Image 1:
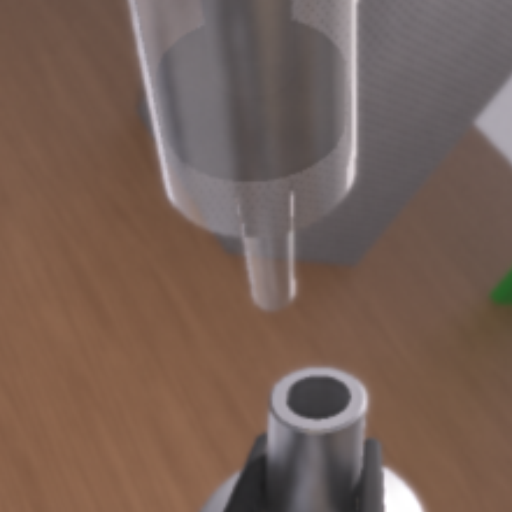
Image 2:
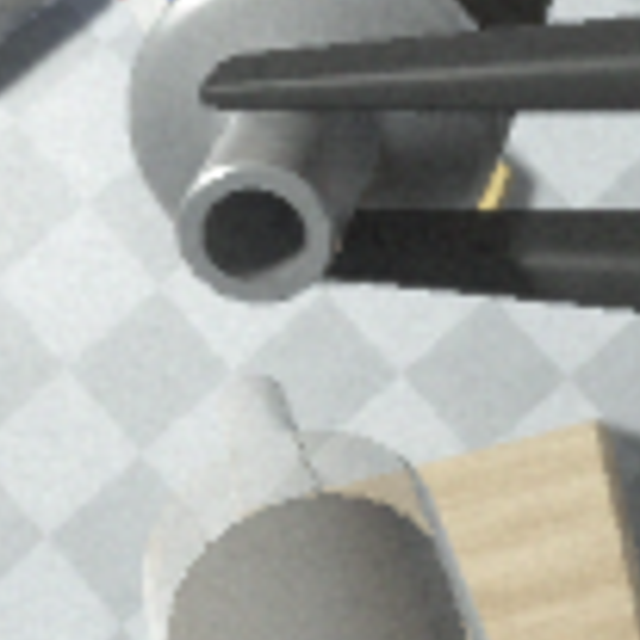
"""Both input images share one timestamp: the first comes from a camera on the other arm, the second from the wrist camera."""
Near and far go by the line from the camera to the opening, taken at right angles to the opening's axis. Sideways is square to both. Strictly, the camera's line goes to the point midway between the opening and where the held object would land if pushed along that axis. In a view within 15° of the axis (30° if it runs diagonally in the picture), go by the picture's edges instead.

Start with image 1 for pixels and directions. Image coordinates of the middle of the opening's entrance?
[318, 396]
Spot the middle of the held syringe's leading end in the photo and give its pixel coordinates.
[273, 294]
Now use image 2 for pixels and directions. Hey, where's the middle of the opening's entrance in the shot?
[254, 236]
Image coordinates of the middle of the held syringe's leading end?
[252, 402]
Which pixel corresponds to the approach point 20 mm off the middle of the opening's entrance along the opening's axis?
[190, 355]
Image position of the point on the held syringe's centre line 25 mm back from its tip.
[303, 587]
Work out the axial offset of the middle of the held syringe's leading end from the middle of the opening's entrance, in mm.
17 mm
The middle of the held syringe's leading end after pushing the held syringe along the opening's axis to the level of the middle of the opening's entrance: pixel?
[300, 298]
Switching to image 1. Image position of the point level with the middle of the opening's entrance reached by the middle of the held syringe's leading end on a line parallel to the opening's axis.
[270, 411]
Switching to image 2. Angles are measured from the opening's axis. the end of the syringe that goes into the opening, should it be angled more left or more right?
right
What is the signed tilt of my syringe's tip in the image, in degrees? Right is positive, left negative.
-18°
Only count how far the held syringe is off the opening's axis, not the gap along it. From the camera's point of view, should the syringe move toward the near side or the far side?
Toward the near side.
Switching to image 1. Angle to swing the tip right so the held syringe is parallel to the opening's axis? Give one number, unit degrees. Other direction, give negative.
-4
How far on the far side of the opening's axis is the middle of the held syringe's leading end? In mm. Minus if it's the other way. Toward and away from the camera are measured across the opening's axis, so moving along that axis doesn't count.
-2
